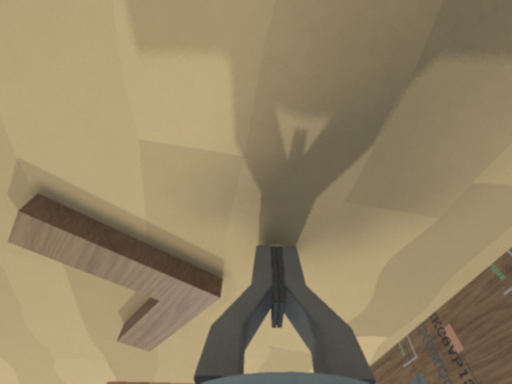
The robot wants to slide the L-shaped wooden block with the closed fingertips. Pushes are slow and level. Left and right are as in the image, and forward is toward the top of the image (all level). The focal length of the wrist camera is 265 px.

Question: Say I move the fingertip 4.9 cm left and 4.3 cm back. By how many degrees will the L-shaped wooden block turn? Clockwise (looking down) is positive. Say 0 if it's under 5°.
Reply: 23

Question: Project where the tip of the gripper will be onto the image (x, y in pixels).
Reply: [194, 302]

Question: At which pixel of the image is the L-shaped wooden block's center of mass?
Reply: [141, 288]

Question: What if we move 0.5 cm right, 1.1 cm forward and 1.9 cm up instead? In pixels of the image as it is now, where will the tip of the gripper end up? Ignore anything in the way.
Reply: [290, 278]

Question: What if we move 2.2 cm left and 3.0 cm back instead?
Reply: [237, 291]

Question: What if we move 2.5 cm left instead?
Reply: [227, 259]
